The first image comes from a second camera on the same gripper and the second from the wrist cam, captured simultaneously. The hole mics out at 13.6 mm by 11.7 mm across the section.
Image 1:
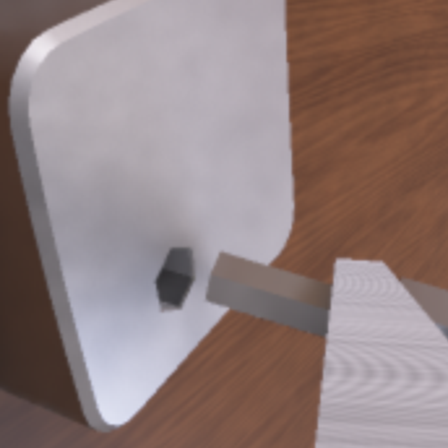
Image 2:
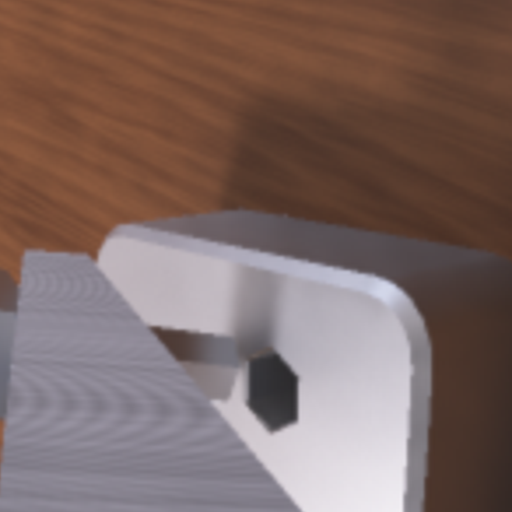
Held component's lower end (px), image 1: (214, 277)
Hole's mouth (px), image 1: (176, 279)
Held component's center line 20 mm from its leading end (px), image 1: (310, 306)
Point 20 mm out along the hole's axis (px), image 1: (266, 303)
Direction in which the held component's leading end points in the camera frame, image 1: [-0.96, -0.29, 0.00]
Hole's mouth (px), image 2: (270, 390)
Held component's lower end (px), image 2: (221, 369)
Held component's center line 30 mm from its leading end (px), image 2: (43, 347)
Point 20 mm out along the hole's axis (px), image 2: (167, 417)
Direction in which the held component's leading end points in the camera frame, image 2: [0.93, 0.16, 0.34]
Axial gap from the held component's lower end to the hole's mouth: 4.4 mm
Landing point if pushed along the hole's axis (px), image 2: (243, 364)
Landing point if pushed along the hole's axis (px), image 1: (196, 272)
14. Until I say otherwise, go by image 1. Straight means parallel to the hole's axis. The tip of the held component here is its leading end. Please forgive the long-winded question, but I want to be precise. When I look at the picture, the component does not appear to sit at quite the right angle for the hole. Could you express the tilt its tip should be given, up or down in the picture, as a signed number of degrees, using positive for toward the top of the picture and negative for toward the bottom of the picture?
-2°
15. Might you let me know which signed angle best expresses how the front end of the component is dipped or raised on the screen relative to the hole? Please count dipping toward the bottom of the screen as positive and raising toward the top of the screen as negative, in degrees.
-2°
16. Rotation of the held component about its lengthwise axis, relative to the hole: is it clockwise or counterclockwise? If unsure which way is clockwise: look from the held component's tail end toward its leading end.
Clockwise
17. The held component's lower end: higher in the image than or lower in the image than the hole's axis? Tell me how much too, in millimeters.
Higher, 2.3 mm
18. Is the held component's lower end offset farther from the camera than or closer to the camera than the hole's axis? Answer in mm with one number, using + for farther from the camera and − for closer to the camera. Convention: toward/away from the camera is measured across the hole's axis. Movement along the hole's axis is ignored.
6.8
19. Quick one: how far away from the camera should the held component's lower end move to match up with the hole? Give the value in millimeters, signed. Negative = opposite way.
-6.8
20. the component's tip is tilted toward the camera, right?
yes
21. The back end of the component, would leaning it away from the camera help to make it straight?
No
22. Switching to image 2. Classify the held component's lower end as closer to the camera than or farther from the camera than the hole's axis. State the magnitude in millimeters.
Farther, 5.2 mm
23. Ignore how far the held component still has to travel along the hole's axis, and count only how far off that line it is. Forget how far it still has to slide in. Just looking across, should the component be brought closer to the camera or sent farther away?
closer
